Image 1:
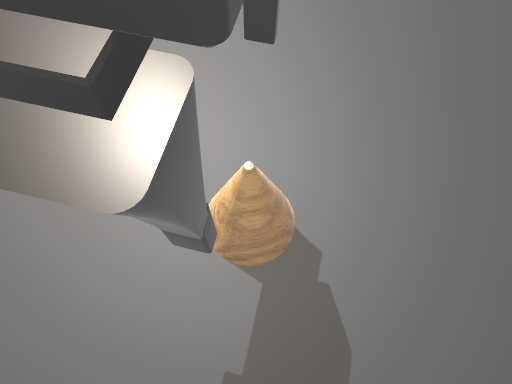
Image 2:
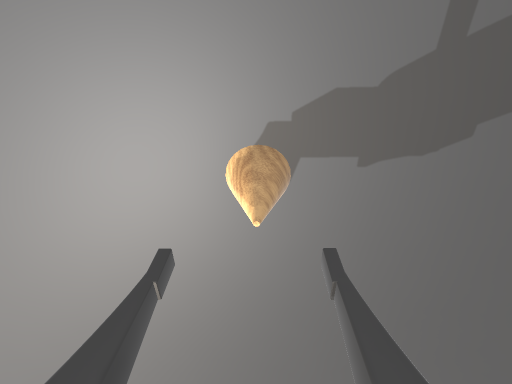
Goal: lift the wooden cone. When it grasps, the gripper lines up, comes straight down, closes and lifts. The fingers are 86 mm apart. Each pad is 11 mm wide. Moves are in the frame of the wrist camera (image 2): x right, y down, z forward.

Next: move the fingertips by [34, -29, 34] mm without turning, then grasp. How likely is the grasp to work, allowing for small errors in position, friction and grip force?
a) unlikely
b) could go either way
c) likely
c

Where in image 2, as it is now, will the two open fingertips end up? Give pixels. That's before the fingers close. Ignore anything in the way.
[236, 203] and [357, 202]

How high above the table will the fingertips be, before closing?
47 mm

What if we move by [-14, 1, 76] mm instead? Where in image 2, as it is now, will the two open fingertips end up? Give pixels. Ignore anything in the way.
[184, 236] and [283, 235]

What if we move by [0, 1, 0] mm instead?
[173, 258] and [321, 258]

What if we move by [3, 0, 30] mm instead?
[191, 246] and [314, 245]

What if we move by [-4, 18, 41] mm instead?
[185, 267] and [302, 267]
